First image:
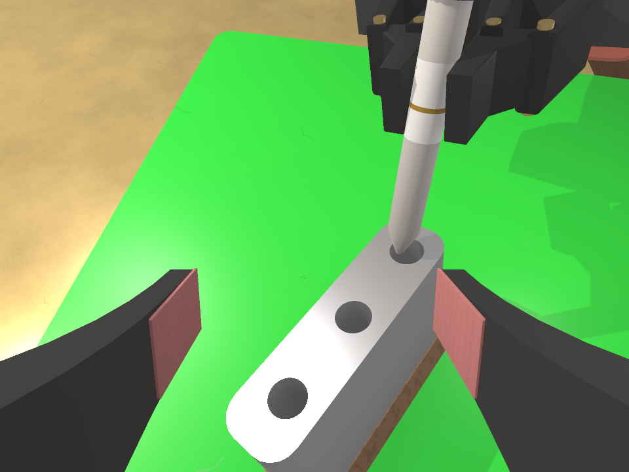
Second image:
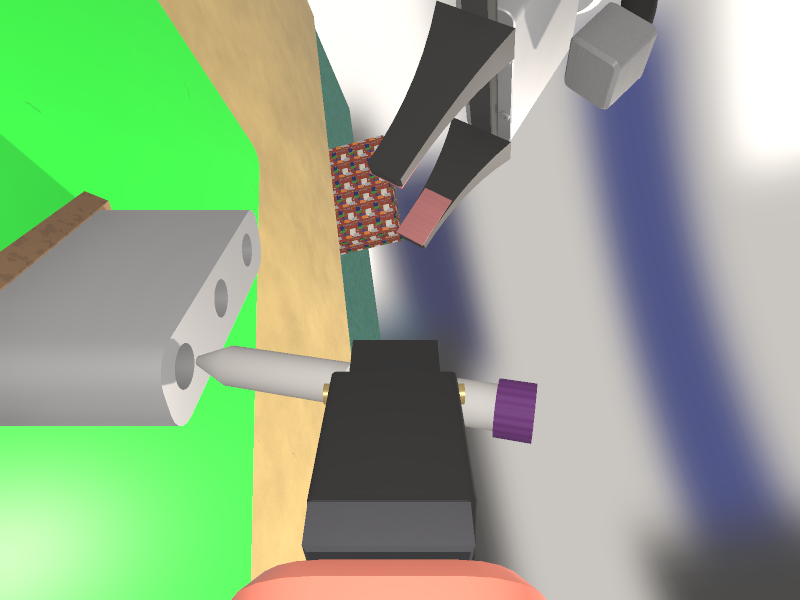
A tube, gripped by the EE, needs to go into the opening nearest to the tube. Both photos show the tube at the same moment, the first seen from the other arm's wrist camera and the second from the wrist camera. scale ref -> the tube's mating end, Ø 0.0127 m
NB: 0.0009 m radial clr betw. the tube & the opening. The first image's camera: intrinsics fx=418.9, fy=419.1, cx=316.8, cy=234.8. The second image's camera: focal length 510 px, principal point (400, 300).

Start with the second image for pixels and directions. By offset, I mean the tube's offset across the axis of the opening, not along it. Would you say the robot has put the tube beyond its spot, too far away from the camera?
Yes

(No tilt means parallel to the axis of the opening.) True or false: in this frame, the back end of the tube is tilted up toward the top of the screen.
False

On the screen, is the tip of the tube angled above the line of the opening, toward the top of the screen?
Yes

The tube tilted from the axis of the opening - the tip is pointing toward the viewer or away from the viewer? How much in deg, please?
away, 14.4°
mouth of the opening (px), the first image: (406, 250)
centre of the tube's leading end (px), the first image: (399, 251)
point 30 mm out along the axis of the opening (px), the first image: (404, 199)
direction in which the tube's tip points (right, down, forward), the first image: [-0.04, 0.80, 0.60]
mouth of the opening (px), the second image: (185, 366)
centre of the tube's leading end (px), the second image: (198, 360)
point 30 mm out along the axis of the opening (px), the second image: (281, 366)
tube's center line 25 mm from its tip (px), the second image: (269, 371)
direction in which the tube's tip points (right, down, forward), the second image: [-0.96, -0.10, 0.26]
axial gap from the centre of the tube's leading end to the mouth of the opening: 3 mm
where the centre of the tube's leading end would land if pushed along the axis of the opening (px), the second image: (190, 360)
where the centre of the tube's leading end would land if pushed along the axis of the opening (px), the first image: (399, 256)

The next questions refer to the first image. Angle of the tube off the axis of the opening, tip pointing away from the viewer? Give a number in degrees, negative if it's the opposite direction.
-11.5

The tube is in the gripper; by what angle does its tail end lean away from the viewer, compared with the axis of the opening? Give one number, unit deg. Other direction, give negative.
11.5
